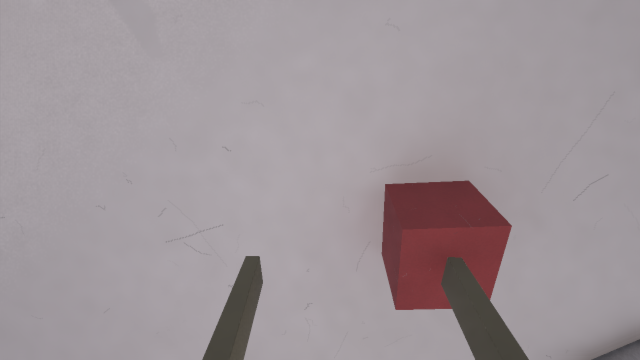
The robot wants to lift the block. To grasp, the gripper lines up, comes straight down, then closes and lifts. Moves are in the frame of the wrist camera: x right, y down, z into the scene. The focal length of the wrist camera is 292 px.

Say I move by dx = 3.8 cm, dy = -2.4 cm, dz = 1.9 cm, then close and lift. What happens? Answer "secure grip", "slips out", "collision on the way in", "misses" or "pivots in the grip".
secure grip

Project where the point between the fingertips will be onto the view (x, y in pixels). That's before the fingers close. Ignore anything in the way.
(433, 202)

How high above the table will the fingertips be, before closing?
1.2 cm

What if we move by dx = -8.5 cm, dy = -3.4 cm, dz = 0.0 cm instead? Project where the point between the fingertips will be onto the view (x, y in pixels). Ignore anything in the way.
(128, 180)

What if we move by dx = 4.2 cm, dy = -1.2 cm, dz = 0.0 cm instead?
(461, 238)

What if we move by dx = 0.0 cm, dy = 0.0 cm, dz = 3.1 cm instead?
(345, 250)
